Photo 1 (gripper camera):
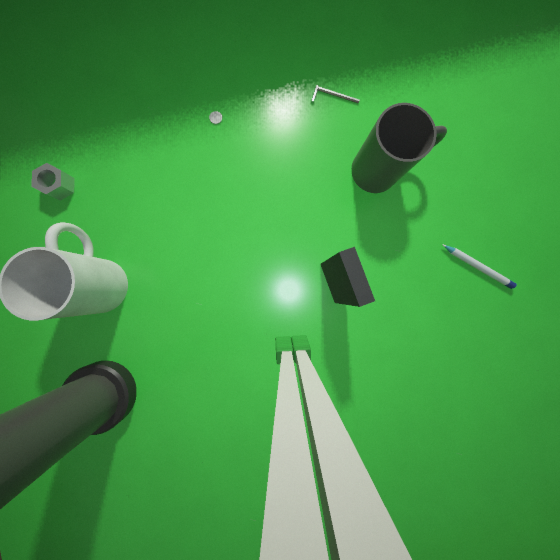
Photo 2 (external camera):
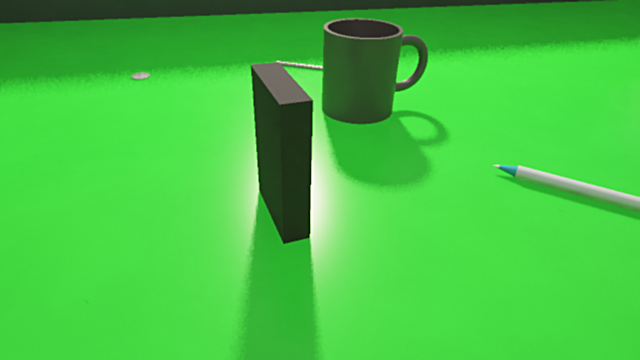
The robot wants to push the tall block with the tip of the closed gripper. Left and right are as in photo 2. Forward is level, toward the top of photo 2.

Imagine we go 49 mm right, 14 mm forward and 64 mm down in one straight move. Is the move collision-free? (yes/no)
yes
